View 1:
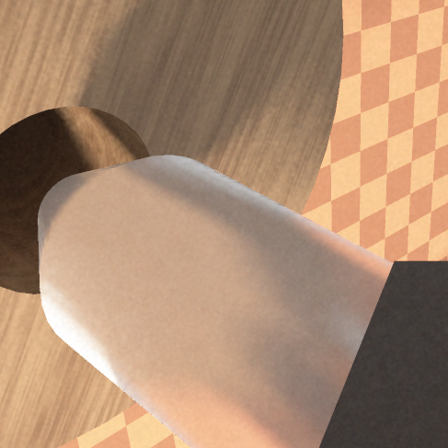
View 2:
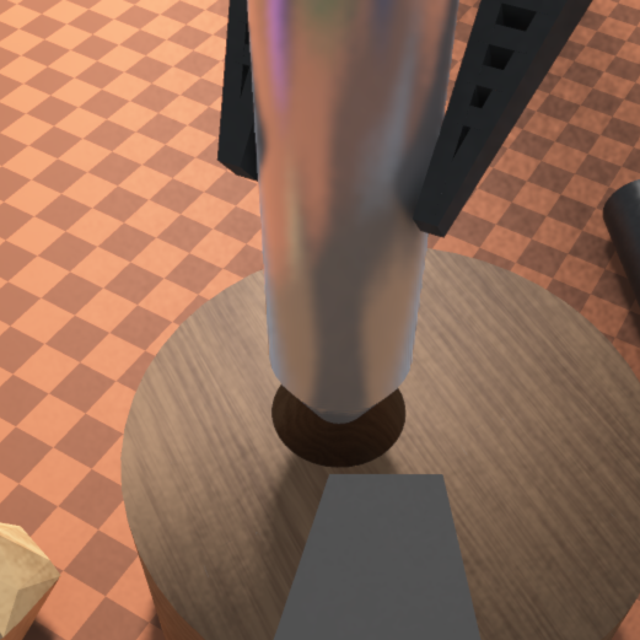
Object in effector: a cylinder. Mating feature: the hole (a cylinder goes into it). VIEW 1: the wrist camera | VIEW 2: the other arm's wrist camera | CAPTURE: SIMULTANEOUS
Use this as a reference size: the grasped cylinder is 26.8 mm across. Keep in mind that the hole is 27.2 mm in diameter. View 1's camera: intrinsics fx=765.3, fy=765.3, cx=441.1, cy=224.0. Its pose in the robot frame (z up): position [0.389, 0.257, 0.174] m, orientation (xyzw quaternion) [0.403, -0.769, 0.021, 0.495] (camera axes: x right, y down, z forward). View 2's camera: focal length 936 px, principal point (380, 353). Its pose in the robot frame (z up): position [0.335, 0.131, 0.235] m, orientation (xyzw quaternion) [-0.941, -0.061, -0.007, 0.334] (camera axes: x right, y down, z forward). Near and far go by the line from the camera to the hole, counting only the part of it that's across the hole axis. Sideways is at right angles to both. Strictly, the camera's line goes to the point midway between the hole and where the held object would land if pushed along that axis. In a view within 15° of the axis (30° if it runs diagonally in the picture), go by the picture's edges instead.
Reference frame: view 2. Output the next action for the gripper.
It's lined up and straight, so guide it straight in.
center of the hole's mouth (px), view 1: (65, 203)
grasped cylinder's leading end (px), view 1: (78, 211)
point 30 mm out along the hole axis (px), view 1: (202, 294)
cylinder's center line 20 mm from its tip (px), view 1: (168, 270)
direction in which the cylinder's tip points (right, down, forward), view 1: [-0.78, -0.37, 0.51]
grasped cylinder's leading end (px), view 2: (339, 400)
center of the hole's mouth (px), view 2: (339, 410)
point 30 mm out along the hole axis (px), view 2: (342, 312)
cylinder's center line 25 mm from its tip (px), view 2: (342, 318)
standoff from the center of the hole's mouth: 0.33 cm
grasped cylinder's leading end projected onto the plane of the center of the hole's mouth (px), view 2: (338, 410)
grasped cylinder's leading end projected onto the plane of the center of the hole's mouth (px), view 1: (66, 202)
